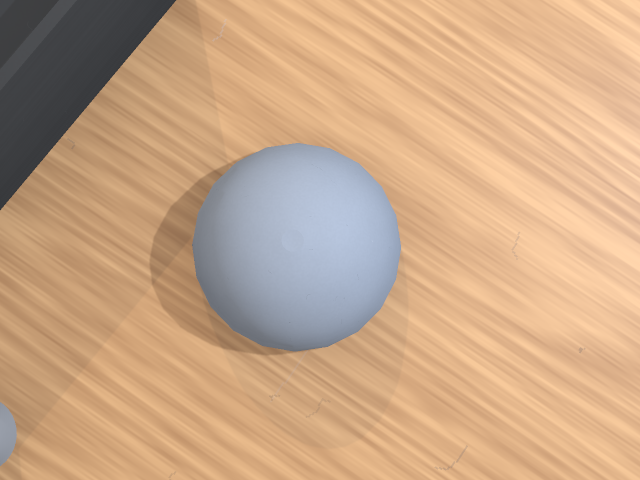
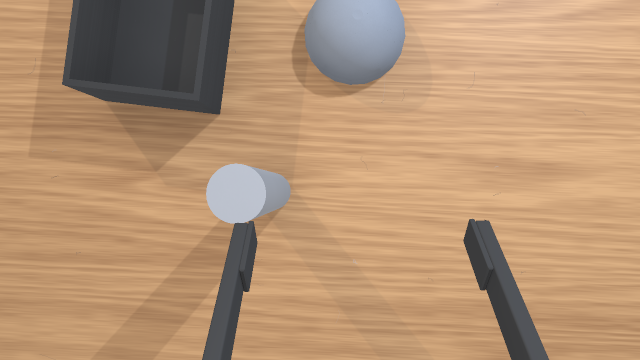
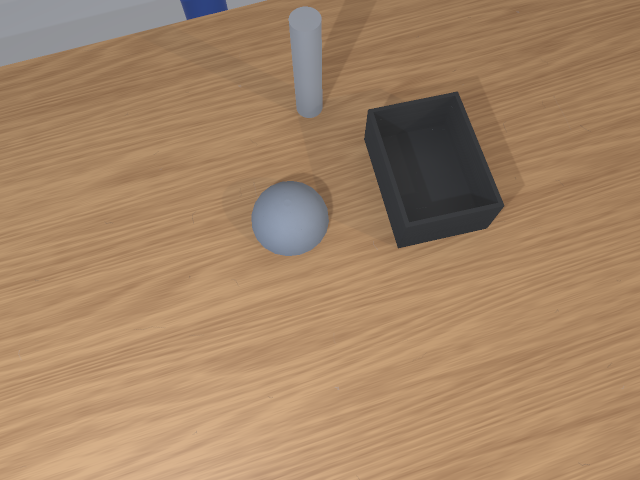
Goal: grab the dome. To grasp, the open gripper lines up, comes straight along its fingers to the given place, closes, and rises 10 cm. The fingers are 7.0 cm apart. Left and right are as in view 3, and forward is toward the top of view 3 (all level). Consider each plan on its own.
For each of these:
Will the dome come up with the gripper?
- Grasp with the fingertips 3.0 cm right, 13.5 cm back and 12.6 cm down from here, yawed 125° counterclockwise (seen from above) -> No
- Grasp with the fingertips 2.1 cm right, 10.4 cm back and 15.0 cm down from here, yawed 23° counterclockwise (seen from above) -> No
